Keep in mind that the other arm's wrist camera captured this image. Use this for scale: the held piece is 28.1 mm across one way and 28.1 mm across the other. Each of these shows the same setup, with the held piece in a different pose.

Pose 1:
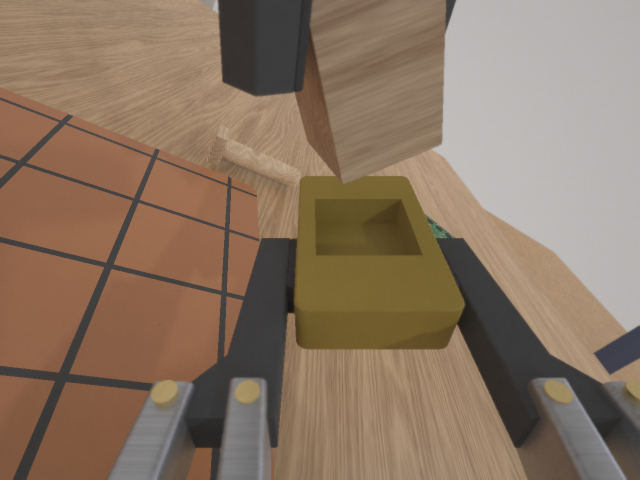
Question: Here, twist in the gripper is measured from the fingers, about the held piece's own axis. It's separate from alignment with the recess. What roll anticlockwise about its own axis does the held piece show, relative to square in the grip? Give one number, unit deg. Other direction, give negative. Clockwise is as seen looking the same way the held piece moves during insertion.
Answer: -28
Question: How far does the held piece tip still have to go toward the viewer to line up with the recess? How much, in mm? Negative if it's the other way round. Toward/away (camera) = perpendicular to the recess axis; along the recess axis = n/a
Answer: 6.4
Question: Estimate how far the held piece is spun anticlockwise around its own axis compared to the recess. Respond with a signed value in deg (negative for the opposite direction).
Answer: 19

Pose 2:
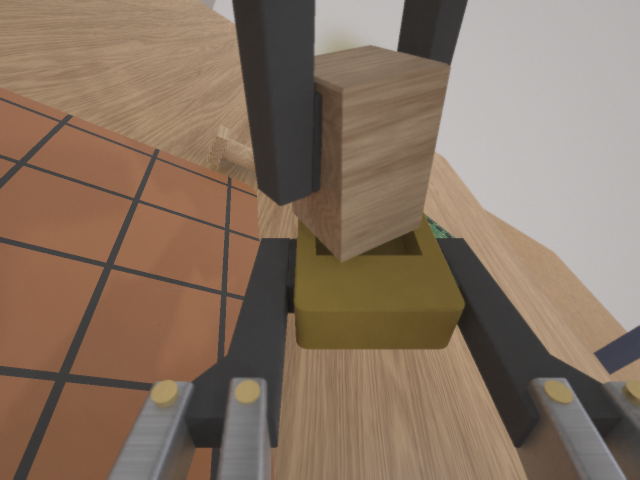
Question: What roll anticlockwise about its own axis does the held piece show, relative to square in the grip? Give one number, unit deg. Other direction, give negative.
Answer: -7
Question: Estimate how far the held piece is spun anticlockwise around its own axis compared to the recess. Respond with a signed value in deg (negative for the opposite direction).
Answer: 30

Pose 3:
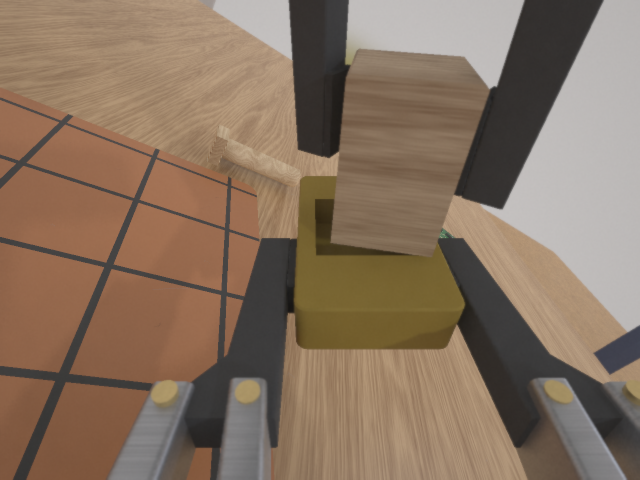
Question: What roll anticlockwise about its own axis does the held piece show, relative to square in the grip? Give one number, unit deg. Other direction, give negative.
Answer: 24
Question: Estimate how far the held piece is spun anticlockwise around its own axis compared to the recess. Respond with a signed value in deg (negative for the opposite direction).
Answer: -10

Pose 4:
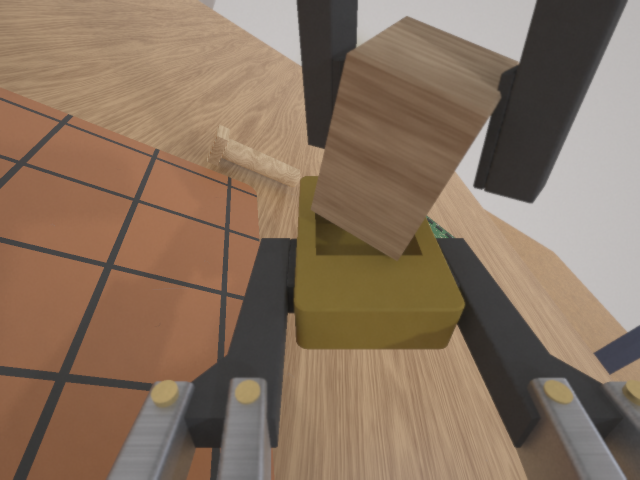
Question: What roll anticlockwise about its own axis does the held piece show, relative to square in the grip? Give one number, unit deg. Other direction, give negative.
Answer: 8
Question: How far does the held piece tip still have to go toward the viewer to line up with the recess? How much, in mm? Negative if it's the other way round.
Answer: 0.6
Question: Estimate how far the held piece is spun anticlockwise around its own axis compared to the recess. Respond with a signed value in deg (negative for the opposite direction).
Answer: -32

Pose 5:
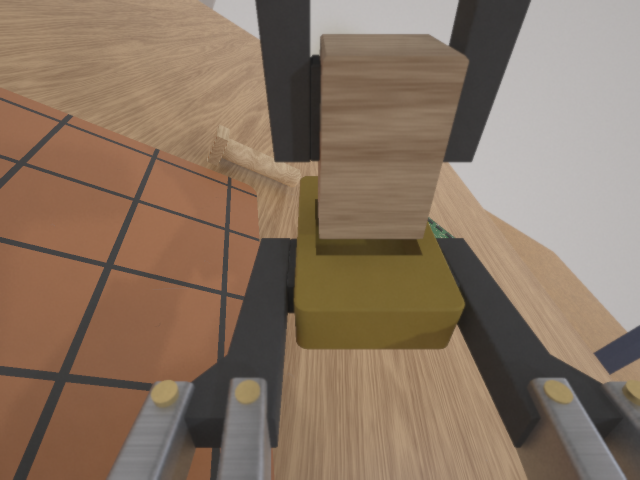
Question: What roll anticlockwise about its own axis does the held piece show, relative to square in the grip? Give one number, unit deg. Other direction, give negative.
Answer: 0
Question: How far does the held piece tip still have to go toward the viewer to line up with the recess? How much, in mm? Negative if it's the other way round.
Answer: 0.0
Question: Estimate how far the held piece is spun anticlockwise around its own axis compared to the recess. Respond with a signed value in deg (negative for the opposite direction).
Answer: 0

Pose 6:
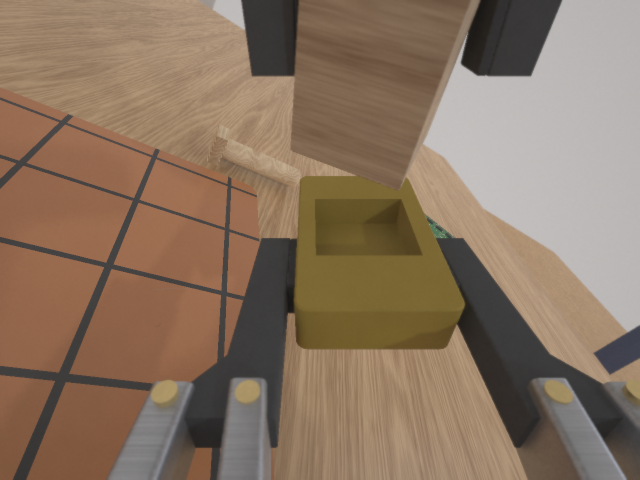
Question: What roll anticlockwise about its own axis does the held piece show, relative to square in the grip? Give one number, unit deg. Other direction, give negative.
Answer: -26
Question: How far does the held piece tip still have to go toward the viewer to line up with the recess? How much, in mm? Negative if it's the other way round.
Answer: -1.2
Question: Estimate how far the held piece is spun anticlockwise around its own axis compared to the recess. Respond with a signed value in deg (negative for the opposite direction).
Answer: -26

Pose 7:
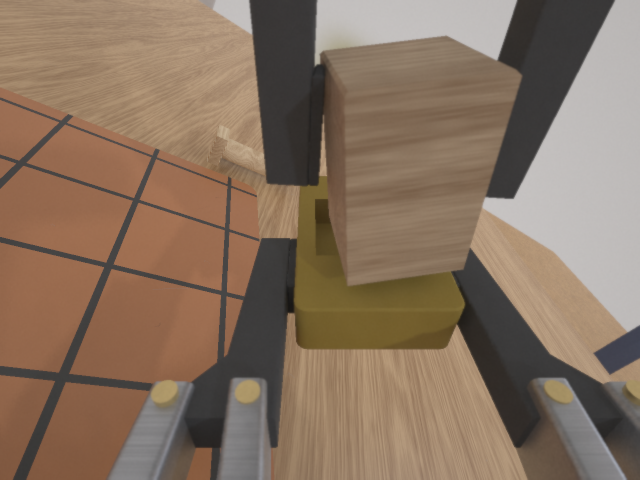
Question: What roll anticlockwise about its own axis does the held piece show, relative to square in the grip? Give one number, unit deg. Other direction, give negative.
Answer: 10
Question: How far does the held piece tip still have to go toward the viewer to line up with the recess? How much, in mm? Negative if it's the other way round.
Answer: -13.6
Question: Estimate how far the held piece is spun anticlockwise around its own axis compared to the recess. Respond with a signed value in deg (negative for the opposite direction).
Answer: 7

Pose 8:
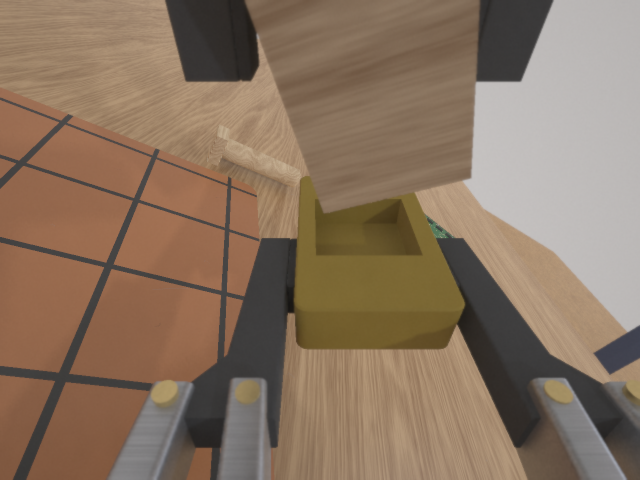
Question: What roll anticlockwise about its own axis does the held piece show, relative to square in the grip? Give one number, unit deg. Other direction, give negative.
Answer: 1
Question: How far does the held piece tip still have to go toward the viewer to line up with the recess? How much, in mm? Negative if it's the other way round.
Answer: -16.3
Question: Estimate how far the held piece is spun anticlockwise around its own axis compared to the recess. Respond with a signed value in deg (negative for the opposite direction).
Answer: 0
